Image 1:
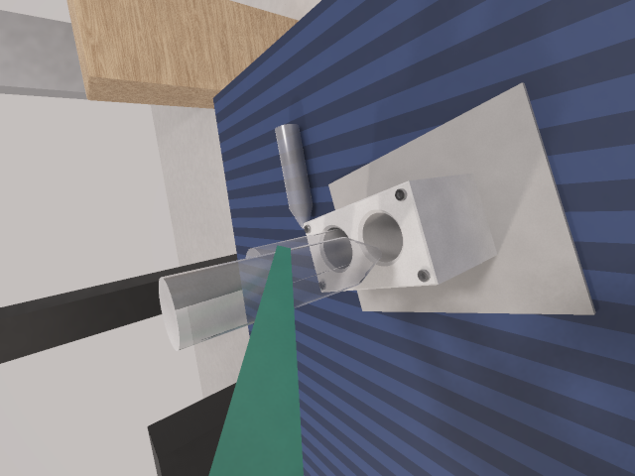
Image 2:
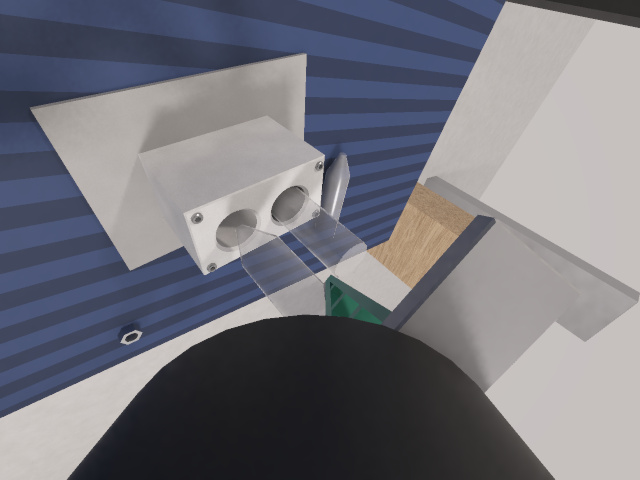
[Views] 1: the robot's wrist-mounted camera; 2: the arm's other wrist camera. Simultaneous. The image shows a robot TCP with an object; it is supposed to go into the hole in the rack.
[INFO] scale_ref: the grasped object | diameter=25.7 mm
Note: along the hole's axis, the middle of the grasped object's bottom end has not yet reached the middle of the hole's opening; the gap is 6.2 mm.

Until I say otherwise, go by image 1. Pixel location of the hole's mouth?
(379, 238)
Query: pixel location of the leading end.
(377, 253)
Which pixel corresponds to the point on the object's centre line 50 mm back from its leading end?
(304, 274)
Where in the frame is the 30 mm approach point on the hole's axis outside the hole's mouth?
(340, 248)
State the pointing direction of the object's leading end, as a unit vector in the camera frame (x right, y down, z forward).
[0.80, -0.16, 0.59]
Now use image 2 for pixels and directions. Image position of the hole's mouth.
(238, 230)
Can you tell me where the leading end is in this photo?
(240, 228)
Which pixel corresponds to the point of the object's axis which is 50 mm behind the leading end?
(291, 285)
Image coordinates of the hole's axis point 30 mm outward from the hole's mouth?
(265, 260)
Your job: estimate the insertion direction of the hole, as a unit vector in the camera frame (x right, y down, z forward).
[-0.63, -0.58, 0.51]
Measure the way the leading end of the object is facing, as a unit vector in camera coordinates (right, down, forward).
[-0.63, -0.59, 0.50]
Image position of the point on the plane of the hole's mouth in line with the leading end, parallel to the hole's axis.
(235, 223)
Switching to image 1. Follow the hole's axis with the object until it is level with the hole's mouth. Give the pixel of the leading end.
(384, 250)
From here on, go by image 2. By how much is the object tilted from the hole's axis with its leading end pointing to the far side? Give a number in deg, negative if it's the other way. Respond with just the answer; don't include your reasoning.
-1
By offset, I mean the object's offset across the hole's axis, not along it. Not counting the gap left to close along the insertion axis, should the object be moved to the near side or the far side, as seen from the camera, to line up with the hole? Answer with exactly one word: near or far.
far
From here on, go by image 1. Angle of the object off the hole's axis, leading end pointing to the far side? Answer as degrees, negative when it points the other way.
0
